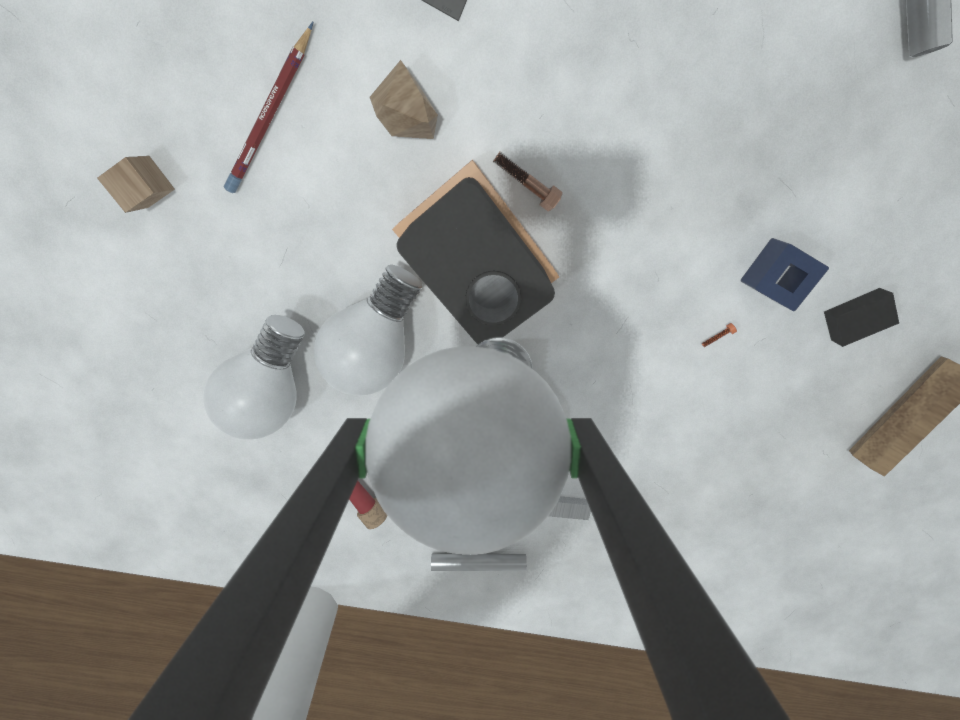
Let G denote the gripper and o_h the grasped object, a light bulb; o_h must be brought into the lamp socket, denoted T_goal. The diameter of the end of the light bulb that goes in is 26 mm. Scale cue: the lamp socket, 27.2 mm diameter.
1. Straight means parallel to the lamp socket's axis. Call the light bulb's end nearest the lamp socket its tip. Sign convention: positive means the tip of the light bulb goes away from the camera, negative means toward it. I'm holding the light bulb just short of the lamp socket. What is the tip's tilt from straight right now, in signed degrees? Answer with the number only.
1.8

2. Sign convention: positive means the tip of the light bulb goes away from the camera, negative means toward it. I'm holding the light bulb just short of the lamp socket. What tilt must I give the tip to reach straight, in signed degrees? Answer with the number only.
-1.8

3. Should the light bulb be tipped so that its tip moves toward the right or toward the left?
Its tip should move toward the left.

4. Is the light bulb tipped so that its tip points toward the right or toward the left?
Its tip points toward the right.

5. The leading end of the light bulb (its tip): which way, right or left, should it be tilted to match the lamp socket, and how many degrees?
Left, 11.1°
